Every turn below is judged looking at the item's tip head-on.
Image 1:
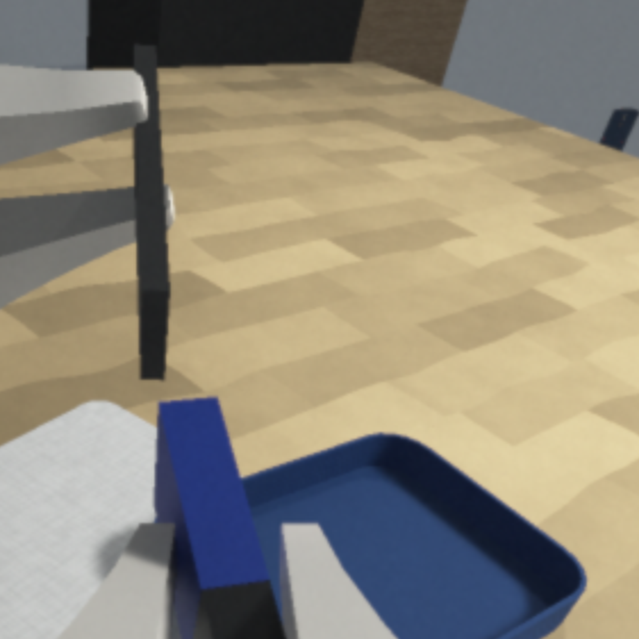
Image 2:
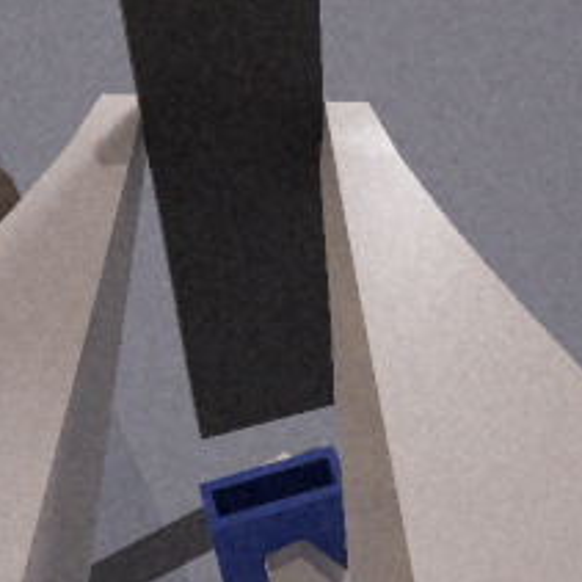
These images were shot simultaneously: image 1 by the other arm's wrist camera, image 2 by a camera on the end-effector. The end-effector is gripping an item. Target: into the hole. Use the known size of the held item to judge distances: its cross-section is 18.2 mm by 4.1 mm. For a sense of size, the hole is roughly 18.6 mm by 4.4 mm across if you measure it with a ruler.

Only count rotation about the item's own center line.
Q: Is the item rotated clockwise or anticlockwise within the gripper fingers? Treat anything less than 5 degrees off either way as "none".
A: Clockwise
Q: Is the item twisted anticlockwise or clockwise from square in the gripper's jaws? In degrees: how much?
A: Clockwise, 16 degrees
